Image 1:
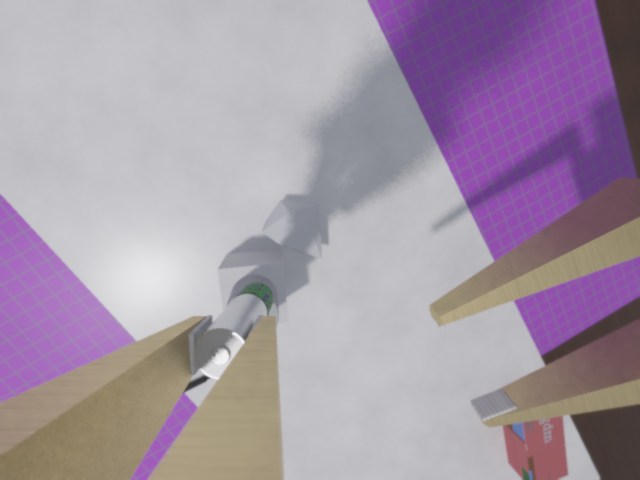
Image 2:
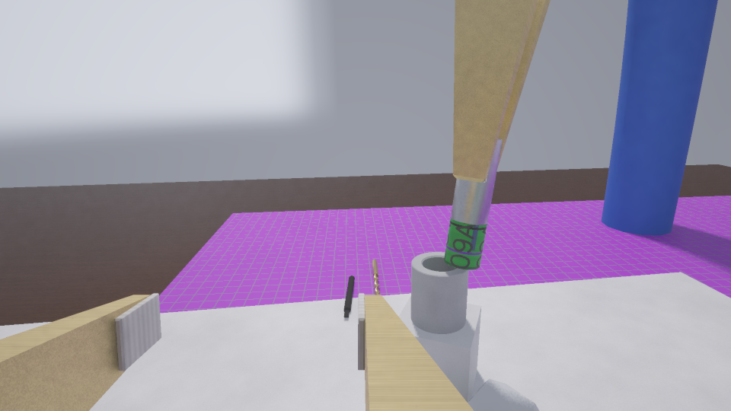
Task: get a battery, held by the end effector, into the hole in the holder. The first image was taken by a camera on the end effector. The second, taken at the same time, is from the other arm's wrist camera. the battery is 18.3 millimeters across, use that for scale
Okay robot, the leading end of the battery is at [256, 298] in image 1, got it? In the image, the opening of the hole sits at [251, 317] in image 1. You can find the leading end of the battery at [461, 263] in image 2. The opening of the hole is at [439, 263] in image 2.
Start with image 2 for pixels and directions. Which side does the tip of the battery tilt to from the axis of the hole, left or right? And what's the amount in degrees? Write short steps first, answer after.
Tip at [461, 263]
30 mm back along its center line: [471, 207]
If it were straight, that would be at [464, 208]
The difference has a component of 6.8 px right
At about 2.07 px/mm, that's 6.8 / 2.07 = 3.3 mm
Its rear end leans asin(3.3 / 30) = 6° that way, so its tip points left
=> 6° left
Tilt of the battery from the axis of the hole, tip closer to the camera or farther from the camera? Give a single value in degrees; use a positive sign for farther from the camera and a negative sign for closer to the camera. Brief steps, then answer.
If it were straight, the battery would be seen about 65° from end-on
It's seen about 72° from end-on
Its rear end leans 72 - 65 = 7° farther from the camera, so its tip points closer to the camera
=> -7
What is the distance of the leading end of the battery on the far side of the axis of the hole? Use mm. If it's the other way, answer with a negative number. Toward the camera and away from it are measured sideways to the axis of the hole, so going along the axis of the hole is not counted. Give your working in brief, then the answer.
Image 2: tip at [461, 263], hole at [439, 263]
Image 1: tip at [256, 298], hole at [251, 317]
Let g be the gap along the axis, d the offset away from image 2's camera, and s the offset to the right in image 2
s ≈ 11.2 mm
In image 2 it looks 0.3 mm out along the axis: 0.9 g + 0.43 d - 0.01 s = 0.3
In image 1 it looks 1.5 mm across the axis (right is positive): -0.92 d - 0.38 s = 1.5
Solving: g = 3.4 mm, d = -6.3 mm
=> -6.3
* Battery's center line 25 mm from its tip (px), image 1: [246, 314]
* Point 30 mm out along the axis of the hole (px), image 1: [248, 344]
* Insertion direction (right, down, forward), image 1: [-0.16, -0.19, 0.97]
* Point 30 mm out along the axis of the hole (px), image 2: [441, 210]
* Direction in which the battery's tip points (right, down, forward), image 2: [-0.11, 0.97, 0.20]
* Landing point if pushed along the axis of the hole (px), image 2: [461, 269]
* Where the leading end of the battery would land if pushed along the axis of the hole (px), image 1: [256, 296]
